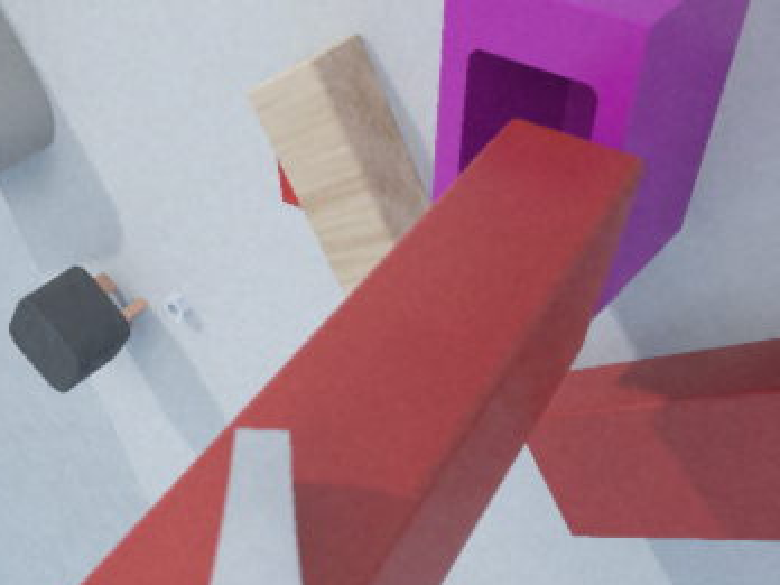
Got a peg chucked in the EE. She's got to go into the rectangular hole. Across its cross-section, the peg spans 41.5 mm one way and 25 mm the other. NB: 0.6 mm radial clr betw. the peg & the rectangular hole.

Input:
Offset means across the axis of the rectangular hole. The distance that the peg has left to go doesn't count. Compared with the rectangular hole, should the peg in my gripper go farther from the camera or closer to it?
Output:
It should go farther from the camera.
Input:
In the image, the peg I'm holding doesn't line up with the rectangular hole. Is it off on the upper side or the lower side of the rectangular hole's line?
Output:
lower
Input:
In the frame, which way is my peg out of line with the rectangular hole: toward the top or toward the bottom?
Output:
bottom
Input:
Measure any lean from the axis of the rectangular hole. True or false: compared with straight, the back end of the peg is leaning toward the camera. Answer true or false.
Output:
true
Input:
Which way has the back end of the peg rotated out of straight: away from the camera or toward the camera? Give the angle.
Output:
Toward the camera, 9.7°
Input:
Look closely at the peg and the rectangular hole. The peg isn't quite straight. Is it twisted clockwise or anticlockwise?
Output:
clockwise
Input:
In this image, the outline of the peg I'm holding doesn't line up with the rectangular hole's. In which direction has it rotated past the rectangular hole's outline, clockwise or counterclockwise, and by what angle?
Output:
Clockwise, 3.9°.
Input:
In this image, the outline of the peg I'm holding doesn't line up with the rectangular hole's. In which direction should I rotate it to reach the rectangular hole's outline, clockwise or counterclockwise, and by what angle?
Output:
Counterclockwise, 3.9°.
